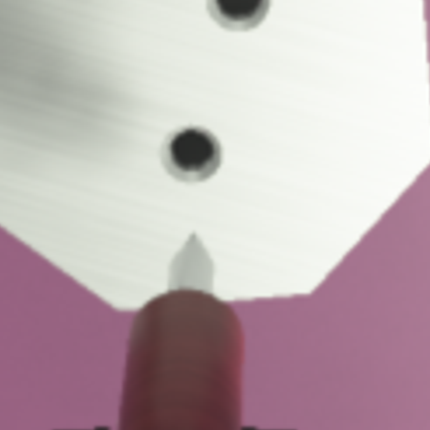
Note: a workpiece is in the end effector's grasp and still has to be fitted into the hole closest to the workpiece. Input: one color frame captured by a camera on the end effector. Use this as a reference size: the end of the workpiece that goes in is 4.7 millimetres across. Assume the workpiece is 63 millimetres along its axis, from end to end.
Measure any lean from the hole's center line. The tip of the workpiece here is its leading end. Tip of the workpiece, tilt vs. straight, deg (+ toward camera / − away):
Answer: 3°

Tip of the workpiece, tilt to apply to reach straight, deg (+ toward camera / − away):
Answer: -3°

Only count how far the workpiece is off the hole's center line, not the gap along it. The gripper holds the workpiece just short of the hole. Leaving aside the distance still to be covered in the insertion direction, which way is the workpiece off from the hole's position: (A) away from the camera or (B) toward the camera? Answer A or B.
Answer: A

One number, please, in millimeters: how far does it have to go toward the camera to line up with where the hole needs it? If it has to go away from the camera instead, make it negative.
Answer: +3.5 mm

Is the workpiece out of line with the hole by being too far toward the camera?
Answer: No

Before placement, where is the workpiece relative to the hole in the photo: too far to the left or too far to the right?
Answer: It's too far to the right.

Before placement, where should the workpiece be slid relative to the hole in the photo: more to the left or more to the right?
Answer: It should be slid more to the left.

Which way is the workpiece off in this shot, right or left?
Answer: It's off to the right.
